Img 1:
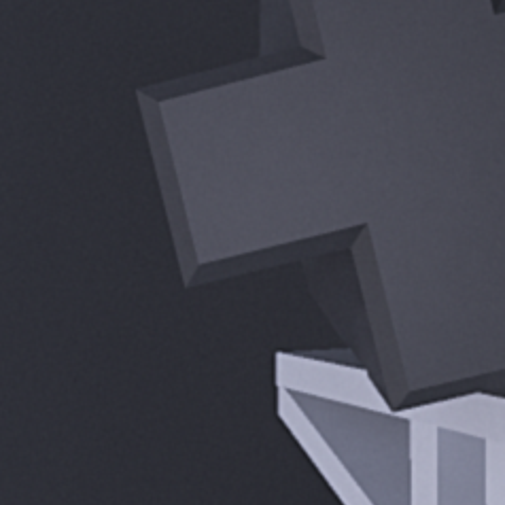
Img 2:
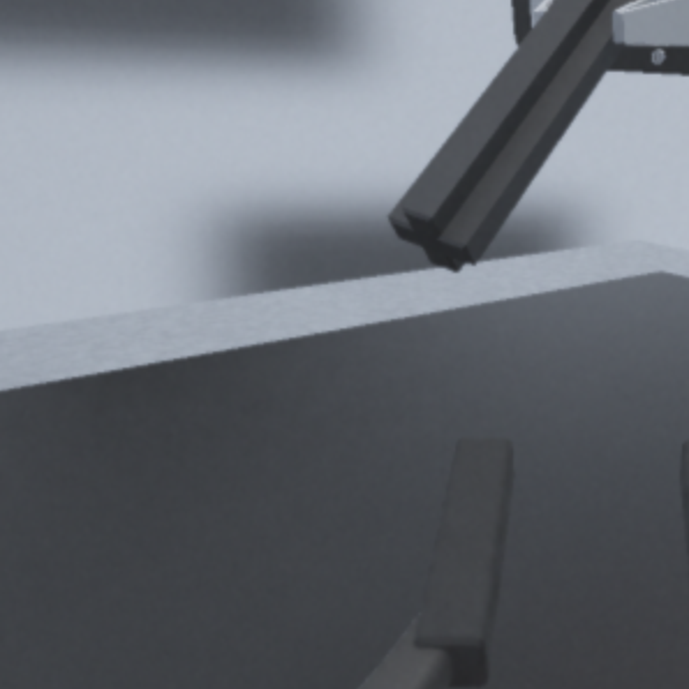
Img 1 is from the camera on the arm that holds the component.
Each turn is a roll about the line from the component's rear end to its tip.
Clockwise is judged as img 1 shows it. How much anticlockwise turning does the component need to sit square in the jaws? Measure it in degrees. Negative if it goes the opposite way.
-13

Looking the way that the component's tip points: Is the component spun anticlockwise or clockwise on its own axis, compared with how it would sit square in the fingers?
anticlockwise

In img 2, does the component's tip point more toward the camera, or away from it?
toward

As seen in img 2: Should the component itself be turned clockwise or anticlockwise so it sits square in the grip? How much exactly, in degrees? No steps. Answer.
anticlockwise, 13 degrees

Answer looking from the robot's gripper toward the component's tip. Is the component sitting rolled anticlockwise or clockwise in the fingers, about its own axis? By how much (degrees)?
anticlockwise, 13 degrees
